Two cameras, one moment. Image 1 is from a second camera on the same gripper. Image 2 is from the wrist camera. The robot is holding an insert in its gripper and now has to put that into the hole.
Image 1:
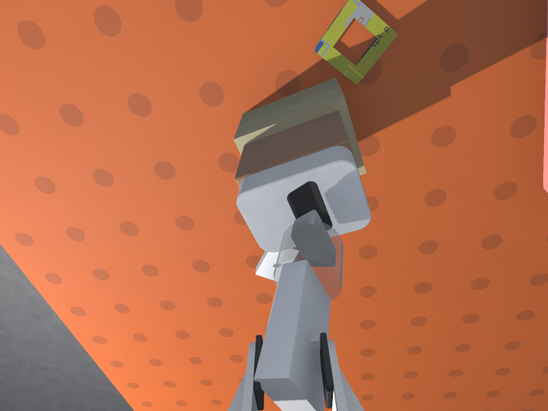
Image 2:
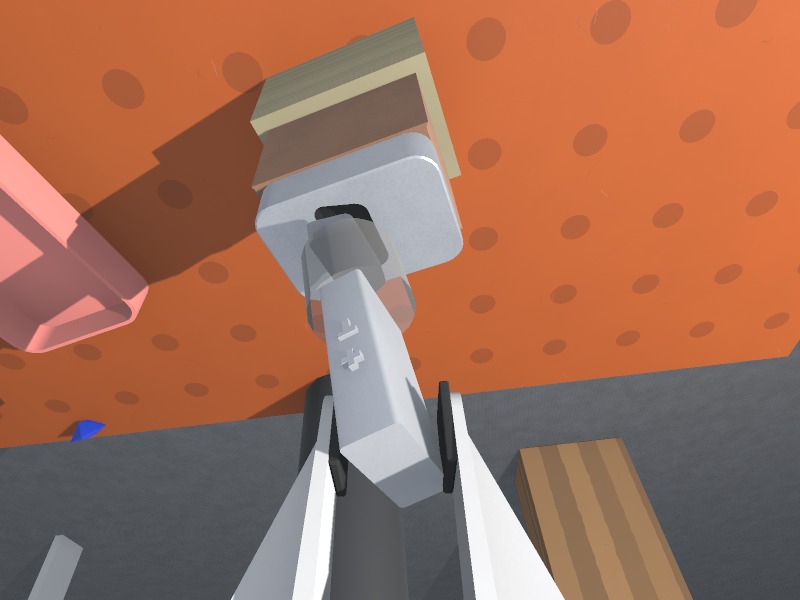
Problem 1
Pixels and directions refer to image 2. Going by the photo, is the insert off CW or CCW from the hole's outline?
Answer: It's off 4° CCW.

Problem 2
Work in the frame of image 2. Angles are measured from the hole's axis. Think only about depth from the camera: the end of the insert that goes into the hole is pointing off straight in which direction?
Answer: Away from the camera

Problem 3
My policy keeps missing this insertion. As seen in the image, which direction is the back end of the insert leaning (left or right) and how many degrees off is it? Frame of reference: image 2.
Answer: Right, 8 degrees

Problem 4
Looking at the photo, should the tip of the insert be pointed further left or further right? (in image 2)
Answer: It should be pointed further right.

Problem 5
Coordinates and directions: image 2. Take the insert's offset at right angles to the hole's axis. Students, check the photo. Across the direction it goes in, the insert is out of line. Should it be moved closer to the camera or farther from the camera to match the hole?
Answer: Farther

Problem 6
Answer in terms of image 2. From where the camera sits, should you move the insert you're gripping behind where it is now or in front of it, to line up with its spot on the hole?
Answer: Behind

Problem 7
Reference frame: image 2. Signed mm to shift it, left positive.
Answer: -2.5 mm
